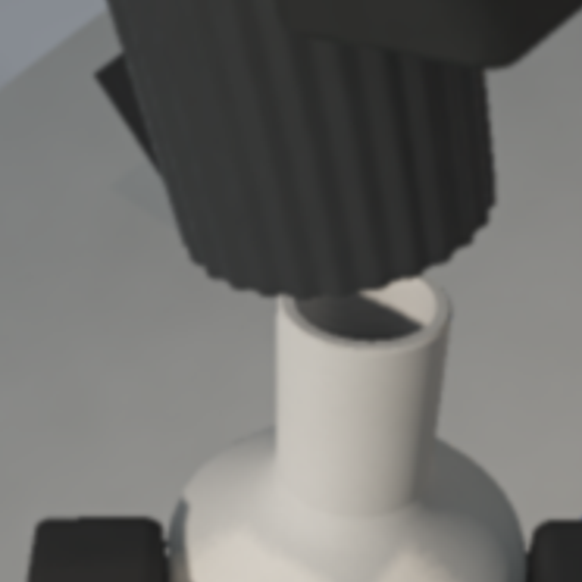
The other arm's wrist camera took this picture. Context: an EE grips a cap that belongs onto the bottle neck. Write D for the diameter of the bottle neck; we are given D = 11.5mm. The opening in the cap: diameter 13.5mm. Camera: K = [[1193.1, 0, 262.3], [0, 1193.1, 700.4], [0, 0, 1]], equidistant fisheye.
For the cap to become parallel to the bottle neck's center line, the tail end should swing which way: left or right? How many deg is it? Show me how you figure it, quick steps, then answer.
Leading end at (336, 201)
10 mm back along its center line: (304, 42)
If it were straight, that would be at (343, 34)
The difference has a component of 38.7 px left
At about 20.25 px/mm, that's 38.7 / 20.25 = 1.9 mm
Its tail end leans asin(1.9 / 10) = 11° that way, so its leading end points right
Answer: 11° right
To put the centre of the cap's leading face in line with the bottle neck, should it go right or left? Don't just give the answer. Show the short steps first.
Leading end at (336, 201), bottle neck at (365, 300)
Gap along the axis ≈ 12.0 mm
Pushed straight on, it lands at (329, 372)
Its miss has a component of 32.1 px left
Scale that way ≈ 15.83 px/mm
Offset = 32.1 / 15.83 = 2.0 mm
Answer: right
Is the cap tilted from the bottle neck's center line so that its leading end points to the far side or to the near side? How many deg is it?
5° to the far side
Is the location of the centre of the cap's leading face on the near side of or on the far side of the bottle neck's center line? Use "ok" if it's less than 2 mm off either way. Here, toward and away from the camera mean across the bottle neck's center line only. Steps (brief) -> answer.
Leading end at (336, 201), bottle neck at (365, 300)
Gap along the axis ≈ 12.0 mm
Pushed straight on, it lands at (329, 372)
Its miss has a component of 74.2 px to the near side
Scale that way ≈ 9.12 px/mm
Offset = 74.2 / 9.12 = 8.1 mm
Answer: near side
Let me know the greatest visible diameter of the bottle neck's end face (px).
174
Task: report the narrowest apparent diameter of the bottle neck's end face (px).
96
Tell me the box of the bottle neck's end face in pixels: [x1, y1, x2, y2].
[278, 254, 452, 351]
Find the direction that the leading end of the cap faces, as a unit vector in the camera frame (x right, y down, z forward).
[0.20, 0.53, 0.83]
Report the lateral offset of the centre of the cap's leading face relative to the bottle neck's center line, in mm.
8.4
